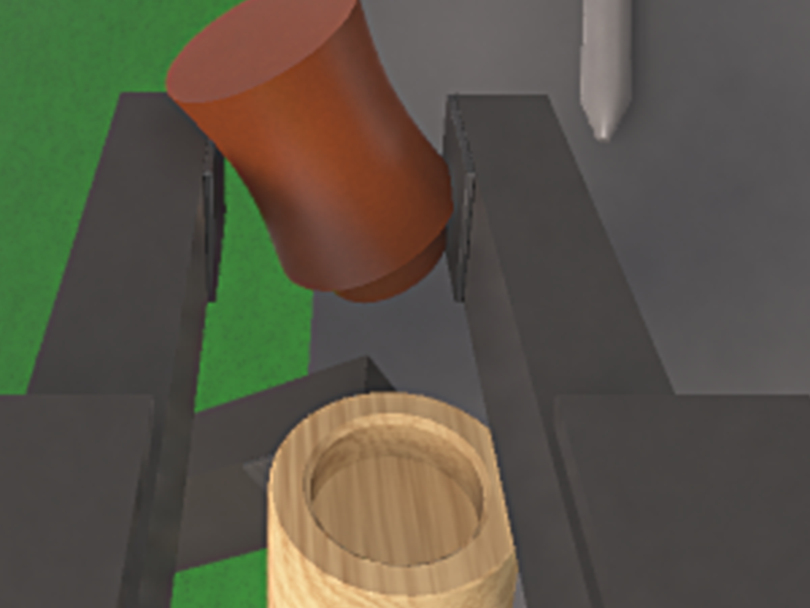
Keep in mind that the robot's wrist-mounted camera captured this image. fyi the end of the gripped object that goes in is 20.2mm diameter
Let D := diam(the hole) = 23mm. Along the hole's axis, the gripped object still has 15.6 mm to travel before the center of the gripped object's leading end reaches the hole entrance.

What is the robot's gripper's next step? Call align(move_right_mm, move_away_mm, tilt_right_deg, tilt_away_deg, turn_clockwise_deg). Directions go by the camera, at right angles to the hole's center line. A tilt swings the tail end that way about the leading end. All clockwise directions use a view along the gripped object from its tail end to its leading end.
align(3.2, -28.2, 27, 4, 0)
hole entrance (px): (397,484)
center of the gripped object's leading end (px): (388,255)
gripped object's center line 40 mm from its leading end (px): (262,39)
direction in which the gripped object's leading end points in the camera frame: [0.44, 0.79, 0.41]
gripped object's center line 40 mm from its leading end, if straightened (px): (402,10)
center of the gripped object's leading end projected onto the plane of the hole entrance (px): (383,336)
